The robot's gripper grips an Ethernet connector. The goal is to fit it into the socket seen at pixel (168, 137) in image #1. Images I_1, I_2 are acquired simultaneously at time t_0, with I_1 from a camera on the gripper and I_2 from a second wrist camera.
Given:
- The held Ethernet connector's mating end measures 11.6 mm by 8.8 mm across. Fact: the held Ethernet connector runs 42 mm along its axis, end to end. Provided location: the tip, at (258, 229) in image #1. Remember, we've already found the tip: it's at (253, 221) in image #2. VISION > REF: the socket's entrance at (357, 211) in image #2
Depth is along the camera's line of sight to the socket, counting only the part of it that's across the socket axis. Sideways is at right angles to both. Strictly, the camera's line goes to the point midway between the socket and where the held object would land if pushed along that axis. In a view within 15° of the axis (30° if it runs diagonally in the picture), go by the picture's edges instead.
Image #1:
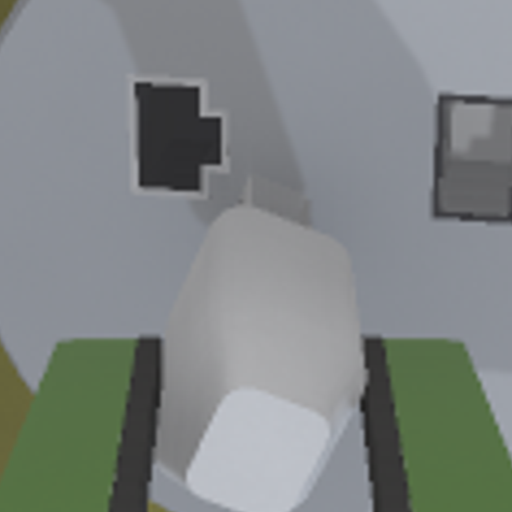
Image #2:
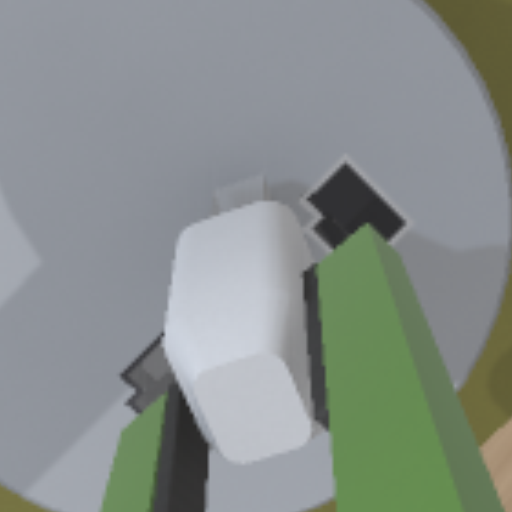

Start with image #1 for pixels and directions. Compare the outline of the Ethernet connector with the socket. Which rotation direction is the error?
Clockwise
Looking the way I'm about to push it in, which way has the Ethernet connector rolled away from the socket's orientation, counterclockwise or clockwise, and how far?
Clockwise, 24°.
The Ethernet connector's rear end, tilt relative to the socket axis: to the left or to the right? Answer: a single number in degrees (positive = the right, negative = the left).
+10
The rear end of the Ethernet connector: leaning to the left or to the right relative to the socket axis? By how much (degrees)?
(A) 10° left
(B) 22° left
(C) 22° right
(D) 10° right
D
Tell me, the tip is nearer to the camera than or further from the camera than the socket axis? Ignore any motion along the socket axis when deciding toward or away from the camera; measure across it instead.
Further
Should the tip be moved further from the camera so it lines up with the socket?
No
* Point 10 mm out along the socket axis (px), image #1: (143, 173)
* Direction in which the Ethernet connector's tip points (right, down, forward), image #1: [0.00, -0.38, 0.92]
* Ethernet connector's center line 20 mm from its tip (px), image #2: (253, 296)
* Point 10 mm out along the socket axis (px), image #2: (375, 235)
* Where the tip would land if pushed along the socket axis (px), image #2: (252, 218)
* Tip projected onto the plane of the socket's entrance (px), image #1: (260, 224)
